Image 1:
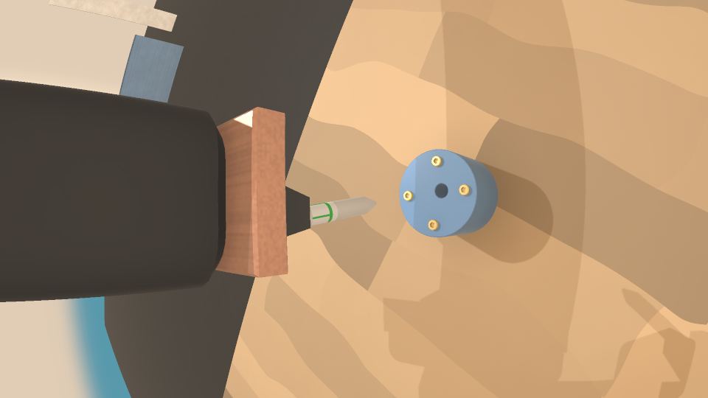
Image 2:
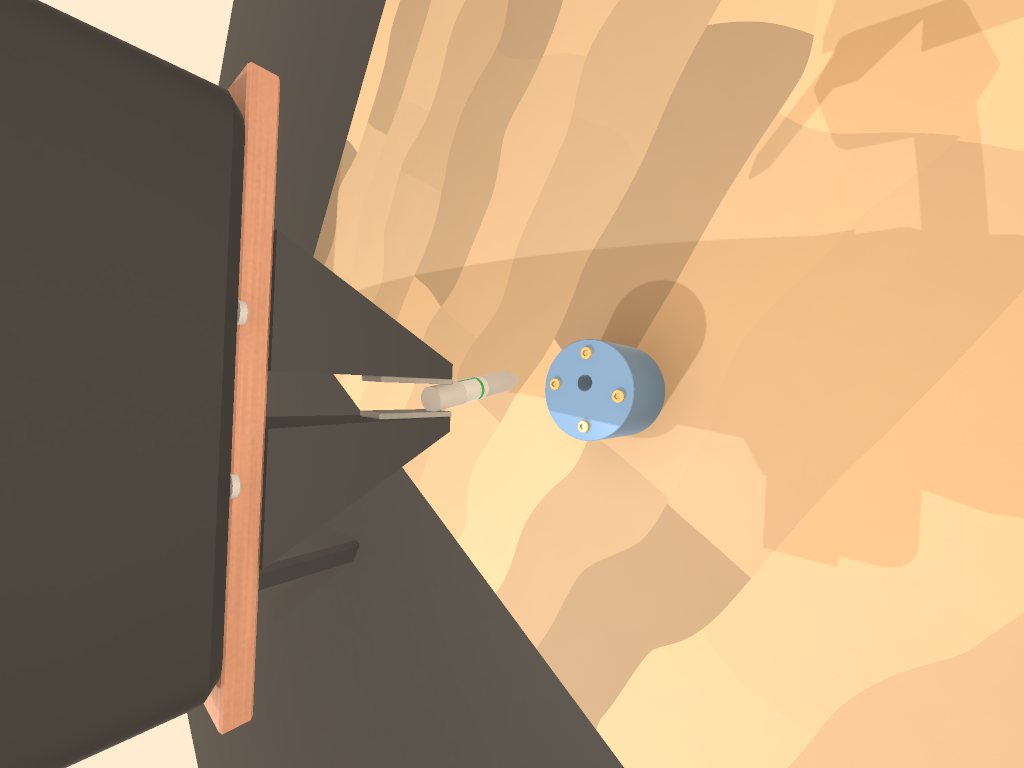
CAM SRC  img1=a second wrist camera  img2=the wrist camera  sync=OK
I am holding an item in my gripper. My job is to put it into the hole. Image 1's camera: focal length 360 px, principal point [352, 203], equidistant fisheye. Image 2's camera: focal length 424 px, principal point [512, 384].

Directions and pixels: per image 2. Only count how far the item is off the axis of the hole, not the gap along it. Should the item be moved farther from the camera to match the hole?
Yes
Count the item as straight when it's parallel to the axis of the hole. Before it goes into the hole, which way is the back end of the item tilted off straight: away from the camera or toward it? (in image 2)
The back end is tilted 9° toward the camera.
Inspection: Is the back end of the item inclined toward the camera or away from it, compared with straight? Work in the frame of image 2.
The back end is inclined 9° toward the camera.
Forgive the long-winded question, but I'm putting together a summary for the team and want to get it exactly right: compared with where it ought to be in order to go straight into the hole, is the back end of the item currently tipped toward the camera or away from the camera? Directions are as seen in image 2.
Toward
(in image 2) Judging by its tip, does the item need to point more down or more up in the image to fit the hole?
down
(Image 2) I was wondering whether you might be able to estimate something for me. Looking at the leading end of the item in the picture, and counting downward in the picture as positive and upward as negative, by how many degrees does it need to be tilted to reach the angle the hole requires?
+9°
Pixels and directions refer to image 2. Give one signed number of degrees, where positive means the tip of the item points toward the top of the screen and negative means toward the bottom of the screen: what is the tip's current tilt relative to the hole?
9
